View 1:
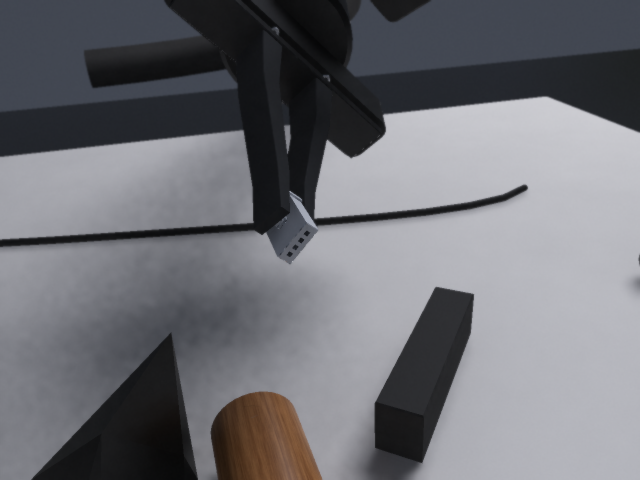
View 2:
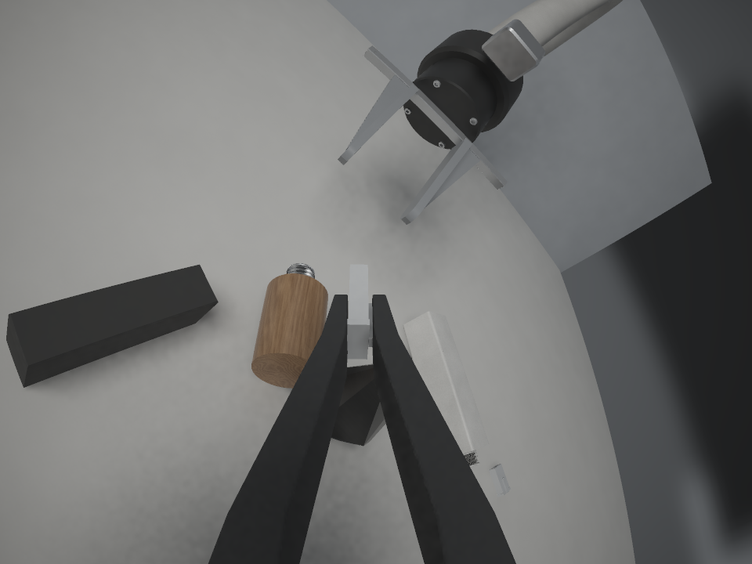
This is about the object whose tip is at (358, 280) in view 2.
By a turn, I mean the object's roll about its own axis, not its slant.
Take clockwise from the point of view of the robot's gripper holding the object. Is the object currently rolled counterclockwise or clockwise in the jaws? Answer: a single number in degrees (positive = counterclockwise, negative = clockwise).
-2
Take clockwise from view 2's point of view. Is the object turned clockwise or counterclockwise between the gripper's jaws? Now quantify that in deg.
2° clockwise
